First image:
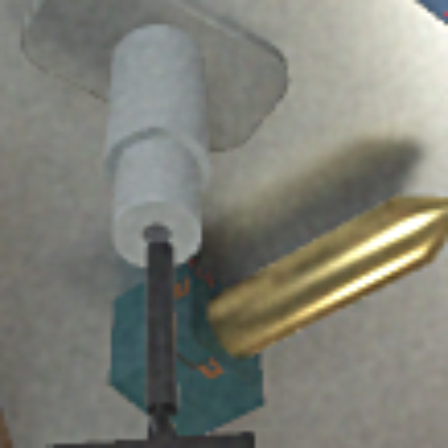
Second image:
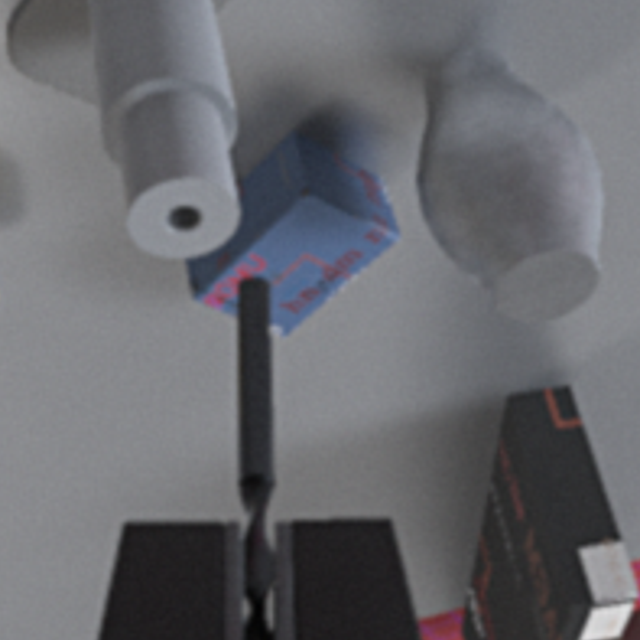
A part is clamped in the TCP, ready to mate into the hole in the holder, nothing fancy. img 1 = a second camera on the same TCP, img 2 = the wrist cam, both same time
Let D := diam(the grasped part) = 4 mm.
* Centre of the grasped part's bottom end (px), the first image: [159, 246]
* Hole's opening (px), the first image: [156, 235]
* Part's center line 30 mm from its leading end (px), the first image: [162, 426]
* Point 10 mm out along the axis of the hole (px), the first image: [156, 279]
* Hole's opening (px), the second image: [183, 219]
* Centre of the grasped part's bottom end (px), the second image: [253, 284]
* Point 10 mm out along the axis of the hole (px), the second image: [193, 279]
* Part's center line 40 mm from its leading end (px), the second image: [258, 589]
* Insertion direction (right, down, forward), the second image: [-0.14, -0.85, 0.50]
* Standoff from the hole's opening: 10.7 mm
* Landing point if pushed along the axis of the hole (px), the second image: [240, 220]
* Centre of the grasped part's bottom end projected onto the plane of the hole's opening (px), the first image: [160, 200]

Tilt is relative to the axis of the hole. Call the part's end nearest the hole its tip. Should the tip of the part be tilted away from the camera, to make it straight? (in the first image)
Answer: Yes

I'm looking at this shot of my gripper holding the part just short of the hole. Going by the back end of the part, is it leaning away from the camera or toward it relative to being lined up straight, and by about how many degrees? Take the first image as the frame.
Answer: Away from the camera, 8°

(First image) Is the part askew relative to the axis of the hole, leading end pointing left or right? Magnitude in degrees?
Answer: Left, 1°

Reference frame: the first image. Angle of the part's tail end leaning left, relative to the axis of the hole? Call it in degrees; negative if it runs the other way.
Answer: -1

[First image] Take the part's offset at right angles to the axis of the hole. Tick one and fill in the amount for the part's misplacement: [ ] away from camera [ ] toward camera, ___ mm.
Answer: Toward camera, 7.1 mm

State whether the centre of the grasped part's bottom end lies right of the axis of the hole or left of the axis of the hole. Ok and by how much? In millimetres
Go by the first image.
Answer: Right, 0.5 mm

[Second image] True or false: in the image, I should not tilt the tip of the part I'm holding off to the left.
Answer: False

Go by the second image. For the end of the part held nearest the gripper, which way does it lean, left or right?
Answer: left
